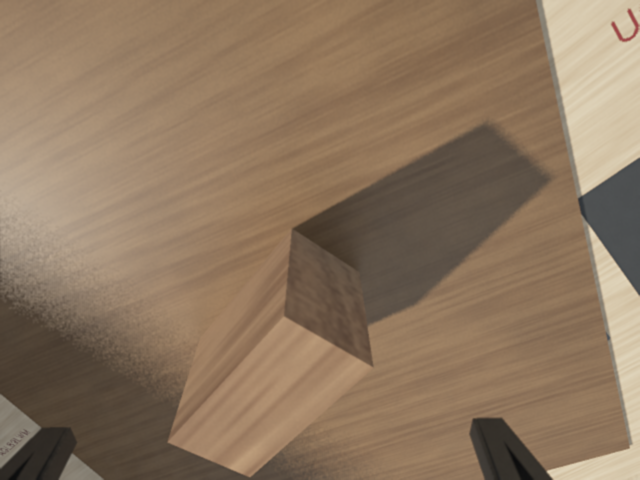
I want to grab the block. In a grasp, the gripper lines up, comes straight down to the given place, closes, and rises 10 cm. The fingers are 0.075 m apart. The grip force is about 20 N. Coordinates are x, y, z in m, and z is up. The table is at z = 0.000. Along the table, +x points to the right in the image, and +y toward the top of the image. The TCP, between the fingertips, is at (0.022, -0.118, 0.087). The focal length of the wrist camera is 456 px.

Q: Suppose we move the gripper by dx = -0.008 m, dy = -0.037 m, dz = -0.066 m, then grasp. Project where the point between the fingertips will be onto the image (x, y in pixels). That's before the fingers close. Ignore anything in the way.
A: (270, 338)

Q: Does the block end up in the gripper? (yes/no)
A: yes

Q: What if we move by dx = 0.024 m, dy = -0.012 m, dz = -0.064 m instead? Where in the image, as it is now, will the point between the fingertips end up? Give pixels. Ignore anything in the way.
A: (364, 281)

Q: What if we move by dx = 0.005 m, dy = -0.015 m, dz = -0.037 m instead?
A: (304, 349)

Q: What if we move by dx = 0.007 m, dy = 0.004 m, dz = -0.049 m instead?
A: (310, 267)

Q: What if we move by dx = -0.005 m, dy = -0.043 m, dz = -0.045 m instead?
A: (274, 394)

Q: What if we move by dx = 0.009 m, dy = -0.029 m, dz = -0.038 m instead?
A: (317, 381)
